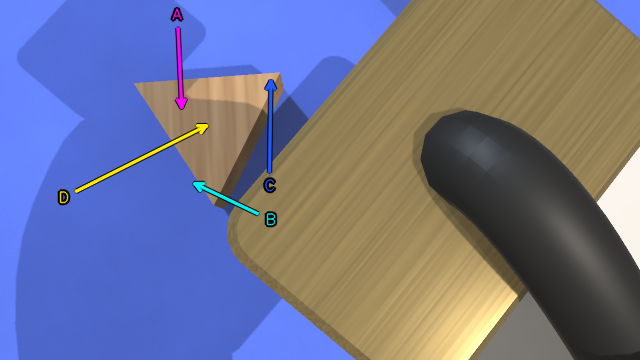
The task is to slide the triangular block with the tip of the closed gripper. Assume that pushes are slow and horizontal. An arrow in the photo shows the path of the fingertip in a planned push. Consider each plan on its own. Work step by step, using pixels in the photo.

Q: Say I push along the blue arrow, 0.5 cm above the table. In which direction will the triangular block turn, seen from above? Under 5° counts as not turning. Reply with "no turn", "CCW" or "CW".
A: Center of mass: (214, 125)
Path: (269, 171) to (270, 81)
Looking along the push, its line passes 2.6 cm right of the center of mass.
Pushing on the right turns it counterclockwise.
Answer: CCW

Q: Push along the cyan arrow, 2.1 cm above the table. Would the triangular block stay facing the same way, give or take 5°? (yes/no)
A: Center of mass: (214, 125)
Path: (257, 213) to (194, 183)
Looking along the push, its line passes 2.9 cm left of the center of mass.
Pushing on the left turns it clockwise.
Answer: no
